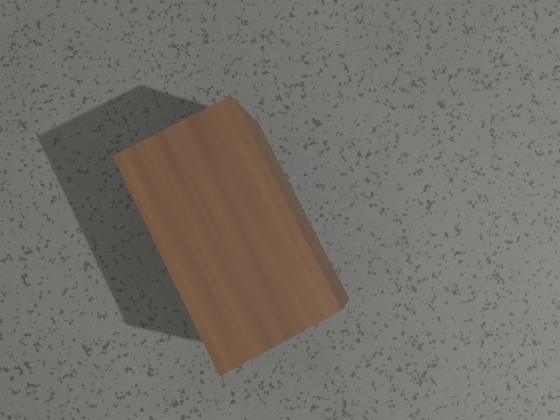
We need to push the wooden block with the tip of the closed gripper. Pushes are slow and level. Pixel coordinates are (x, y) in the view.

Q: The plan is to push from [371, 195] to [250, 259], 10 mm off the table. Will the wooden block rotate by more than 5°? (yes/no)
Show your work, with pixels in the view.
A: In the view, it goes mostly left.
The center of mass is at [241, 233]. Projected to the push's height, it's at [247, 234].
The push's line passes below the center of mass.
Pushing left, below the center of mass, turns it clockwise.
Answer: yes
